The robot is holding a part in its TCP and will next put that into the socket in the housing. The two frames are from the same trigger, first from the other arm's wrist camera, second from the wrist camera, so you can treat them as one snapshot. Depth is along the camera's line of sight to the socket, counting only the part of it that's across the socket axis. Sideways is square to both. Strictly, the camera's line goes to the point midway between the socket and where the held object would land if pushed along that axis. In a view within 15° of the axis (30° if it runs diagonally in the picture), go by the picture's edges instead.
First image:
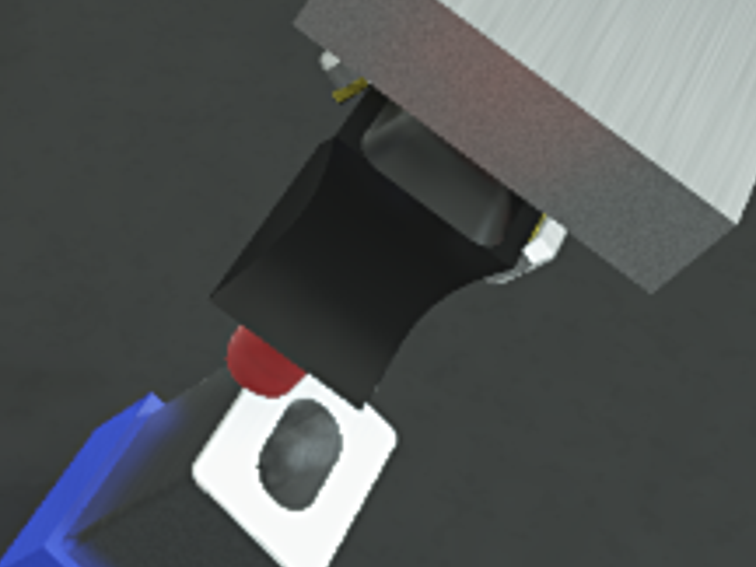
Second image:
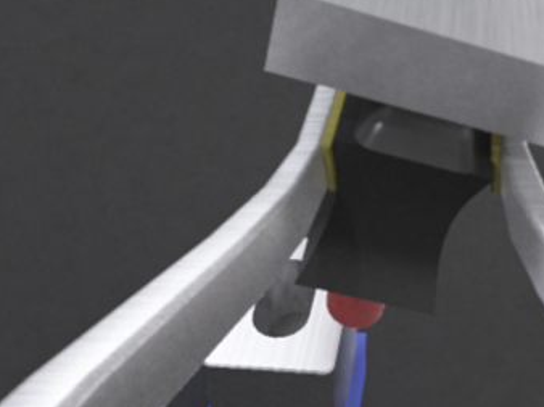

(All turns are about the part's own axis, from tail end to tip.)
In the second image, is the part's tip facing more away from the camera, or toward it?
Away

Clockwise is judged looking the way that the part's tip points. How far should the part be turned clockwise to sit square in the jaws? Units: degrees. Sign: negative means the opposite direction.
0
